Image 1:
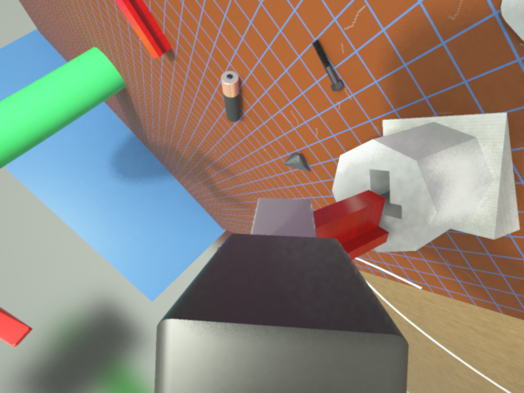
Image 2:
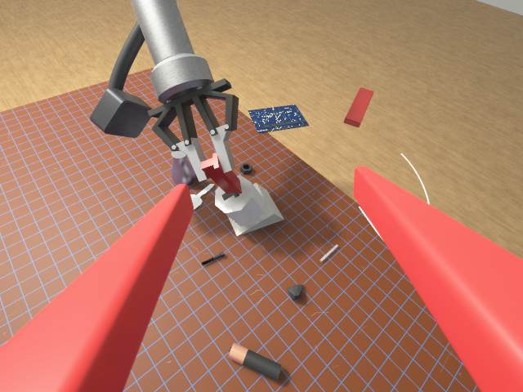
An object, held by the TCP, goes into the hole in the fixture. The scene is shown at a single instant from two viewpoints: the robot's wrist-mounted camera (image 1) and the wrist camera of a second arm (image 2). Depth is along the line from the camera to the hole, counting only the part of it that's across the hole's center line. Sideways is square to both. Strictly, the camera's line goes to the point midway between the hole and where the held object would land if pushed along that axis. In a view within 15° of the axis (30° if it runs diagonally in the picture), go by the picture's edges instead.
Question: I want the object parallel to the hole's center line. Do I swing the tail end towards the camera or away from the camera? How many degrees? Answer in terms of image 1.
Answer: towards, 1 degree
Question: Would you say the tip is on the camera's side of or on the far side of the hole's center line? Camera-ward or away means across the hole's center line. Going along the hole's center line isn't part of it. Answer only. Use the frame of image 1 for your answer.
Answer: far side
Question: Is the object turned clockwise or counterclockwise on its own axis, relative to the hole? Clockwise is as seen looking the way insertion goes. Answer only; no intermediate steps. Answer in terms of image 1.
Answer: clockwise
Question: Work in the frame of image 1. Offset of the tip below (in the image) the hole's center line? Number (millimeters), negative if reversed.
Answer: 6.5
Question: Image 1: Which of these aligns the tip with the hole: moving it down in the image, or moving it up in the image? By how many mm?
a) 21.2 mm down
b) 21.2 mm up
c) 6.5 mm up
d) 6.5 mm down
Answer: c
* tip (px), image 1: (372, 212)
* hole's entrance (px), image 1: (379, 192)
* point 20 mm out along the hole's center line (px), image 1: (346, 206)
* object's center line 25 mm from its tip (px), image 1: (328, 232)
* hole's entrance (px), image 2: (229, 193)
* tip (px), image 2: (233, 188)
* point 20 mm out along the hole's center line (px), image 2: (222, 186)
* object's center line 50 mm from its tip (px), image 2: (214, 168)
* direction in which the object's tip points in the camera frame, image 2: [0.31, 0.41, 0.86]
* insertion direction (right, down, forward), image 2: [0.33, 0.43, 0.84]
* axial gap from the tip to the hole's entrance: 4.6 mm
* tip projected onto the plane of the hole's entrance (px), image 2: (235, 190)
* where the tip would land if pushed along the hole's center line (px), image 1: (379, 209)
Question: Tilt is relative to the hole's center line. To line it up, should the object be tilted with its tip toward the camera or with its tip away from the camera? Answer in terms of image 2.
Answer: Tilt it 2° with its tip toward the camera.
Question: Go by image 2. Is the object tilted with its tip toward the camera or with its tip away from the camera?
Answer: It's tilted 2° with its tip away from the camera.
